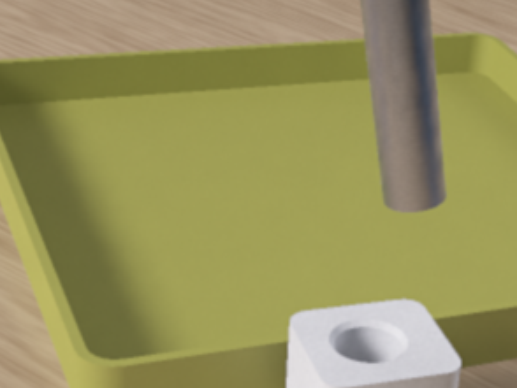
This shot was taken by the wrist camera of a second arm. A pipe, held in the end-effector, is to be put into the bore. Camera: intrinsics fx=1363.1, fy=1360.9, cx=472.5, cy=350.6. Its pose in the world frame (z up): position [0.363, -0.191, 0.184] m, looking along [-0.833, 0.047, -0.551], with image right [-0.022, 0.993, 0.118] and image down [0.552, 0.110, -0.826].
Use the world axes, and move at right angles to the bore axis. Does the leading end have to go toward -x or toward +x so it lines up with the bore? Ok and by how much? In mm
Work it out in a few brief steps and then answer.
Move to the right ≈ -6.5 mm, along [-0.02, 1.00, 0.00]
Move away from the viewer ≈ -0.7 mm, along [-1.00, -0.02, 0.00]
x: -6.5 × -0.02 + -0.7 × -1.0 = 0.8 mm
Answer: 0.8 mm +x
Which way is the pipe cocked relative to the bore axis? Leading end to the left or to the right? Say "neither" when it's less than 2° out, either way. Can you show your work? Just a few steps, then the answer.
Leading end at (414, 197)
30 mm back along its center line: (400, 52)
If it were straight, that would be at (430, 53)
The difference has a component of 29.9 px to the left
At about 5.43 px/mm, that's 29.9 / 5.43 = 5.5 mm
Its rear end leans asin(5.5 / 30) = 11° that way, so its leading end points to the right
Answer: Right
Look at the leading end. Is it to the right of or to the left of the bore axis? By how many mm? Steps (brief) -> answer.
Leading end at (414, 197), bore at (368, 340)
Gap along the axis ≈ 34.2 mm
Pushed straight in, it lands at (399, 341)
Its miss has a component of 30.9 px to the right
Scale that way ≈ 4.77 px/mm
Offset = 30.9 / 4.77 = 6.5 mm
Answer: 6.5 mm right
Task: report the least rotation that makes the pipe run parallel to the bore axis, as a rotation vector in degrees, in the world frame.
[-11, 0, 0]
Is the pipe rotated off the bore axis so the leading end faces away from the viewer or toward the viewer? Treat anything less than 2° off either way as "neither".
neither
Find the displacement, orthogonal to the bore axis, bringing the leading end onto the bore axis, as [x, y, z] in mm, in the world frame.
[0.8, -6.5, 0.0]
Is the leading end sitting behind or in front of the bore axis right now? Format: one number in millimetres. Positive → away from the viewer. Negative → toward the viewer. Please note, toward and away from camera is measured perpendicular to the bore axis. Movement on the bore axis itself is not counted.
0.7
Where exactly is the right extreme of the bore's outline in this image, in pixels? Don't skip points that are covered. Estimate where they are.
(402, 344)
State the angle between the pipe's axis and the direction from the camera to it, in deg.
64
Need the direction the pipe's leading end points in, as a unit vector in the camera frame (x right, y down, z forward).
[0.07, 0.84, 0.54]
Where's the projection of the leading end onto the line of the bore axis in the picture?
(381, 195)
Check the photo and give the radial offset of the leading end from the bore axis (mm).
6.5
